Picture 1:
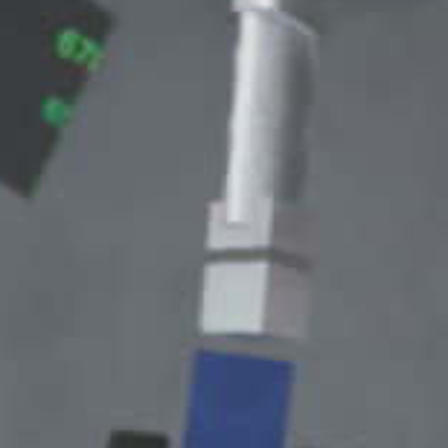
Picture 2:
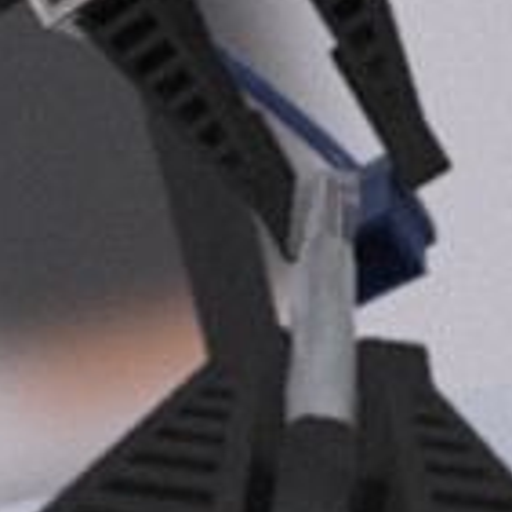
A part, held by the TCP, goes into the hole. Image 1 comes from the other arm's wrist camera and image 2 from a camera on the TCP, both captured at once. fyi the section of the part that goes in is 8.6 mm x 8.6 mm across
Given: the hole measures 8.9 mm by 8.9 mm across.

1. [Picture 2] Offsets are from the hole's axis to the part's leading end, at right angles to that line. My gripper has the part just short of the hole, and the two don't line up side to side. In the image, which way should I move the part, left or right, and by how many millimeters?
Right, 8 mm

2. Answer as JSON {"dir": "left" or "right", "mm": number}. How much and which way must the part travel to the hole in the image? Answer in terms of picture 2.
{"dir": "right", "mm": 8}

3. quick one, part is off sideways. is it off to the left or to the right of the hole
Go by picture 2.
to the left

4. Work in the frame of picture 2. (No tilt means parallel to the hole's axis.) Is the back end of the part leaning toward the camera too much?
Yes

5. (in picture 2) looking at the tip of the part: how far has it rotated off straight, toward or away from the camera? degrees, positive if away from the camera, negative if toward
+1.6°

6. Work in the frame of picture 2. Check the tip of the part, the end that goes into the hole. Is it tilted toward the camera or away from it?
Away from it

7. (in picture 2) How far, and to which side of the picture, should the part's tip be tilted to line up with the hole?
2.1° to the right

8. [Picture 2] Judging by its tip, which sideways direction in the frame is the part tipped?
Left

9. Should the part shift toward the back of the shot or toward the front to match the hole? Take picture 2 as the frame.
Toward the back
